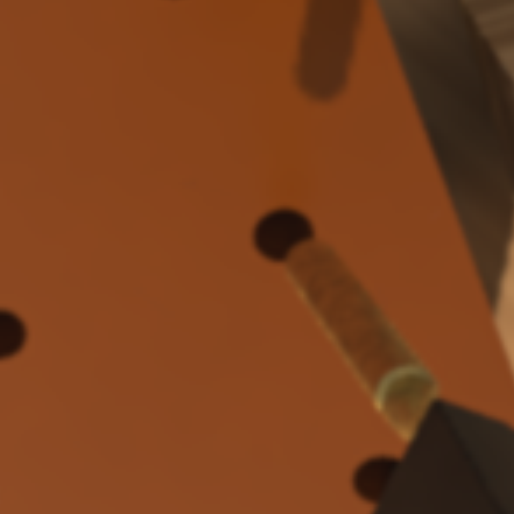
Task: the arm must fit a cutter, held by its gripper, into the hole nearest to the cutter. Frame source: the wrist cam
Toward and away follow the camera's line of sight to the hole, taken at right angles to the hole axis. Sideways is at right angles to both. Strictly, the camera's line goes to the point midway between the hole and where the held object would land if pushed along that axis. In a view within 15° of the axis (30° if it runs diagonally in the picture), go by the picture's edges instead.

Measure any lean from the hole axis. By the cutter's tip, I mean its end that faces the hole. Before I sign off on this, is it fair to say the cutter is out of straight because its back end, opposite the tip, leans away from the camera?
No

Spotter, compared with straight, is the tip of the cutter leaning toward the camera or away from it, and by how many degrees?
Away from the camera, 4.3°

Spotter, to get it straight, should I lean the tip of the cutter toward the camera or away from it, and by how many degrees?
Toward the camera, 4.3°

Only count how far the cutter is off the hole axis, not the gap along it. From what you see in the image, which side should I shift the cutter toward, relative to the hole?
The left

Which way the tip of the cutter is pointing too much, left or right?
It points too much to the left.

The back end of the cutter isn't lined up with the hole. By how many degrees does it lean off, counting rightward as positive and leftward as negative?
+7.5°

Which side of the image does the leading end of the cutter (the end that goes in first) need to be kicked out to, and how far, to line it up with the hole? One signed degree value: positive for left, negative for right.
-7.5°
